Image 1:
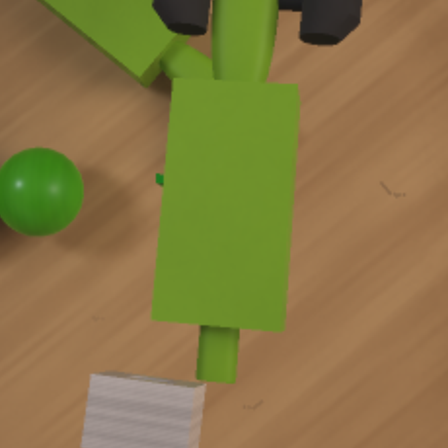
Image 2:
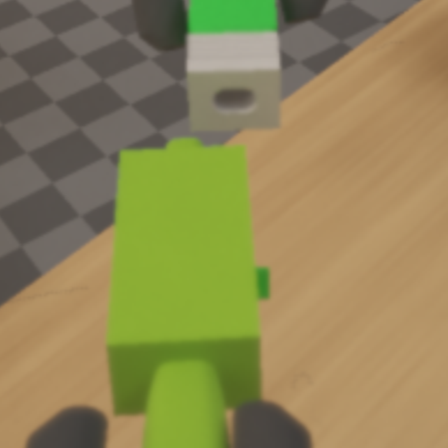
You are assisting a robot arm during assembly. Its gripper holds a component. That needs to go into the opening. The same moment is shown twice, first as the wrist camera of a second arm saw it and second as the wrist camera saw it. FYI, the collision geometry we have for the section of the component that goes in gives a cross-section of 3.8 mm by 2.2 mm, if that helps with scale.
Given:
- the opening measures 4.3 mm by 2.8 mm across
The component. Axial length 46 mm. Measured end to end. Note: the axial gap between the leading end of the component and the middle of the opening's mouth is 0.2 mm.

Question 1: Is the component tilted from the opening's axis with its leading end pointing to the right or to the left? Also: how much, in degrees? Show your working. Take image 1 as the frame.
Leading end at (215, 381)
30 mm back along its center line: (240, 67)
If it were straight, that would be at (251, 69)
The difference has a component of 11.0 px to the left
At about 10.16 px/mm, that's 11.0 / 10.16 = 1.1 mm
Its rear end leans asin(1.1 / 30) = 2° that way, so its leading end points to the right
Answer: right, 2°
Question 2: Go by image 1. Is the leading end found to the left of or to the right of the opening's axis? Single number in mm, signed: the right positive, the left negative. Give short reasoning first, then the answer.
Leading end at (215, 381), opening at (150, 378)
Gap along the axis ≈ 0.2 mm
Pushed straight in, it lands at (215, 383)
Its miss has a component of 64.8 px to the right
Scale that way ≈ 11.09 px/mm
Offset = 64.8 / 11.09 = 5.8 mm
Answer: 5.8
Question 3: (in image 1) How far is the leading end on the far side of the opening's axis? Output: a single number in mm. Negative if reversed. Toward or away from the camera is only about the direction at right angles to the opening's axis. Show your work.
Image 1: leading end at (215, 381), opening at (150, 378)
Image 2: leading end at (184, 146), opening at (234, 100)
Let g be the gap along the axis, d the offset away from image 1's camera, and s the offset to the right in image 1
s ≈ 5.8 mm
In image 1 it looks 0.5 mm out along the axis: 1.0 g + 0.07 d = 0.5
In image 2 it looks 4.4 mm out along the axis: 0.62 g + 0.77 d + 0.12 s = 4.4
Solving: g = 0.2 mm, d = 4.7 mm
Answer: 4.7
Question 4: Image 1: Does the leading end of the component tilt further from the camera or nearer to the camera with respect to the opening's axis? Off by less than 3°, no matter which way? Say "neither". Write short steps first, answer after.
Leading end at (215, 381)
30 mm back along its center line: (240, 67)
If it were straight, that would be at (251, 69)
The difference has a component of 1.6 px nearer to the camera
At about 2.69 px/mm, that's 1.6 / 2.69 = 0.6 mm
Its rear end leans asin(0.6 / 30) = 1° that way, so its leading end points further from the camera
Answer: neither
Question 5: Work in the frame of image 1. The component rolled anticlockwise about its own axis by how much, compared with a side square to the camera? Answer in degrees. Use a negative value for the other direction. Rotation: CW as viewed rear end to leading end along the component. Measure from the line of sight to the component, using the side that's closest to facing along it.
-7
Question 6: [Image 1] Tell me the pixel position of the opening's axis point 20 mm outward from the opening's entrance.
(179, 156)
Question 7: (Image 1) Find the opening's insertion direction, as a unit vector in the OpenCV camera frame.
[-0.12, 0.97, -0.19]
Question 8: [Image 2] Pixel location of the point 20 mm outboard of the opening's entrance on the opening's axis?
(237, 254)
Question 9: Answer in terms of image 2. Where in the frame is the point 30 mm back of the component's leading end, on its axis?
(186, 403)
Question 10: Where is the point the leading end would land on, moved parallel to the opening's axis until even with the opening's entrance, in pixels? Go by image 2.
(184, 145)
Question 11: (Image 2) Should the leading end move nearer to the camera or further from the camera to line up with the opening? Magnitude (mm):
nearer, 5.7 mm
